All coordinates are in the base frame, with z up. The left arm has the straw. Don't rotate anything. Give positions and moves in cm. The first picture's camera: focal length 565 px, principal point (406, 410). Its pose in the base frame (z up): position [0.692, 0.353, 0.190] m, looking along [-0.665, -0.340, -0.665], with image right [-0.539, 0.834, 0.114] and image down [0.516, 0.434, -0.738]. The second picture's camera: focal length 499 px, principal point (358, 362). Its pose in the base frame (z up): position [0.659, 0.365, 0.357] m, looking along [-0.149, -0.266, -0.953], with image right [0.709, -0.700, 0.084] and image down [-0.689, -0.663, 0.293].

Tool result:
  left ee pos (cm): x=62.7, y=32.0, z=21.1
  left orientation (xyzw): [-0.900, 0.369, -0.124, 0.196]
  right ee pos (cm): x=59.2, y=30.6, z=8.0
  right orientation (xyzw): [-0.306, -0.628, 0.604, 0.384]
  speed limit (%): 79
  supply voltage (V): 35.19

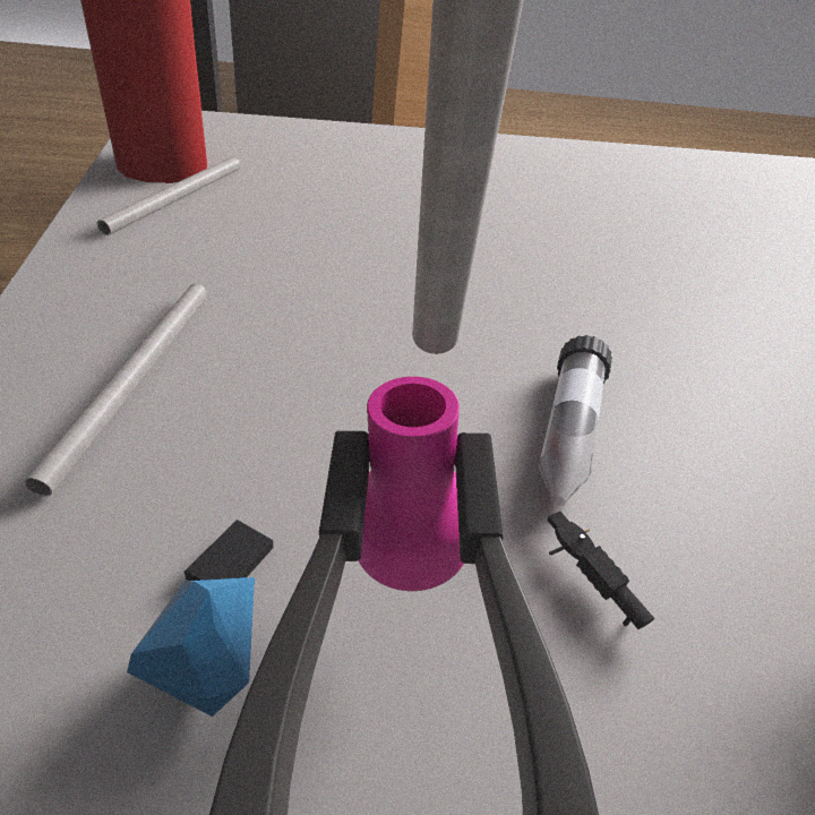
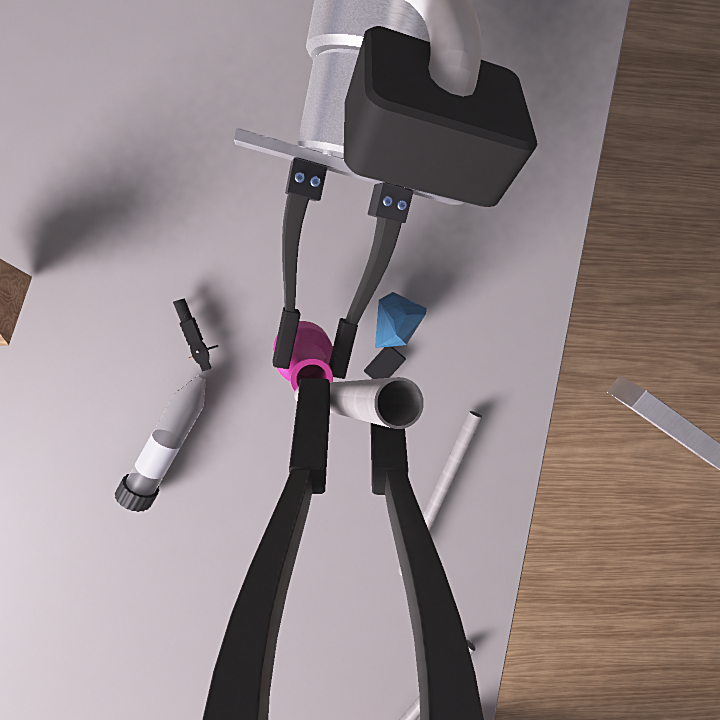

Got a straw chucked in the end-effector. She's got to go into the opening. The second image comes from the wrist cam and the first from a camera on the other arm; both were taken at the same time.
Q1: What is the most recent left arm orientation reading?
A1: [-0.900, 0.369, -0.124, 0.196]

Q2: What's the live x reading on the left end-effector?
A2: 62.7
